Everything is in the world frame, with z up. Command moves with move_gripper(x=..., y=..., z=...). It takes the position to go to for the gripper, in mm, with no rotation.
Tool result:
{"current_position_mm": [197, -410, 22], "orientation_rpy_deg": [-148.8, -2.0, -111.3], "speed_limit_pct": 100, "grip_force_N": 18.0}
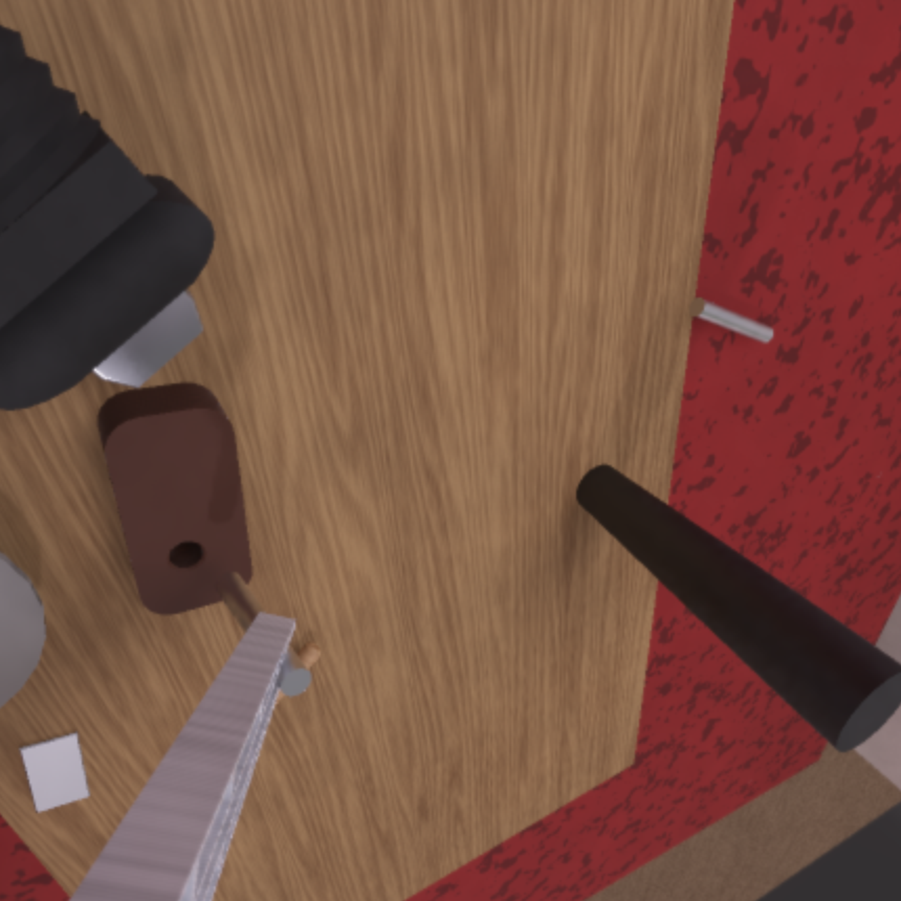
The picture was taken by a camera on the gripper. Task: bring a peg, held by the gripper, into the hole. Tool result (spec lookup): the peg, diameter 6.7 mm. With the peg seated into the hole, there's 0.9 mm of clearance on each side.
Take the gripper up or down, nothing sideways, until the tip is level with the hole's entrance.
move_gripper(x=197, y=-410, z=8)
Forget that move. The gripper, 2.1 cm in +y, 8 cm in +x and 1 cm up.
move_gripper(x=277, y=-389, z=32)
